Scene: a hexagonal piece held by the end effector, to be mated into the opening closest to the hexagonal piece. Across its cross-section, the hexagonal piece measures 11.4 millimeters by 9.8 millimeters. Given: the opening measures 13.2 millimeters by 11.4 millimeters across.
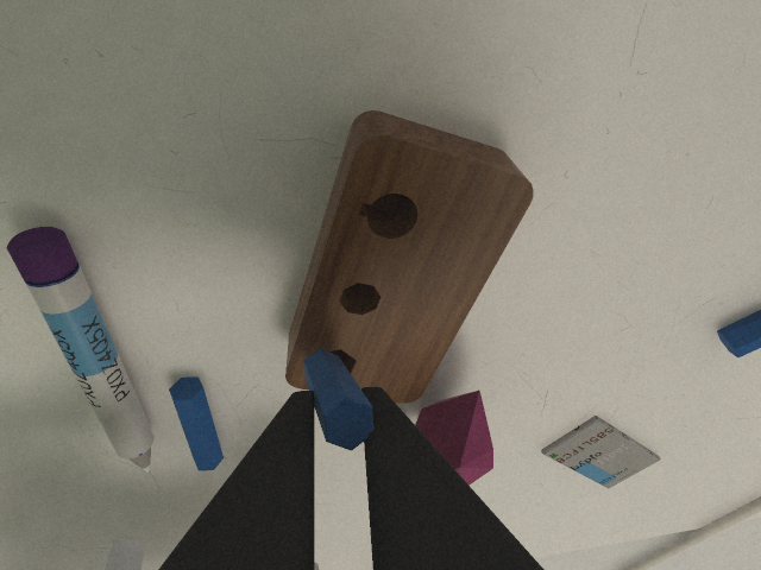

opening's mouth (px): (334, 365)
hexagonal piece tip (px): (321, 367)
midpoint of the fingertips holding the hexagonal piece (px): (337, 396)
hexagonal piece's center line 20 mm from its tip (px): (332, 389)
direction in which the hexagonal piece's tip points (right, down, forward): [-0.25, -0.10, 0.96]
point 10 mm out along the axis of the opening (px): (335, 391)
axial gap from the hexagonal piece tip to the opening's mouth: 4.8 mm
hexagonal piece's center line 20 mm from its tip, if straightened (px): (321, 426)
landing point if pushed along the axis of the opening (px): (321, 355)
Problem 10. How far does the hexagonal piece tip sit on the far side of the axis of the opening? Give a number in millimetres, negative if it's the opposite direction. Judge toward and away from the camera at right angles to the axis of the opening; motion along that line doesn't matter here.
-4.5
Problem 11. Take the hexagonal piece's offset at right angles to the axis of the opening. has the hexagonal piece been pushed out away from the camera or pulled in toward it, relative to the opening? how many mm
pulled in toward the camera, 4.5 mm
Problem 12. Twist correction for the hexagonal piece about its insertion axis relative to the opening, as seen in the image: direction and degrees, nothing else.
clockwise 17°
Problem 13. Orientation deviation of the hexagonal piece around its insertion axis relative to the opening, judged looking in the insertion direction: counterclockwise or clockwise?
counterclockwise
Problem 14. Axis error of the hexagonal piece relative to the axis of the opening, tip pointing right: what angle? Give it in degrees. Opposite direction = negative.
-8
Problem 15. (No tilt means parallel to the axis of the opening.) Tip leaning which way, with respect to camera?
Away from the camera.
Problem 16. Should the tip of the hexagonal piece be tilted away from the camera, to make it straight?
No
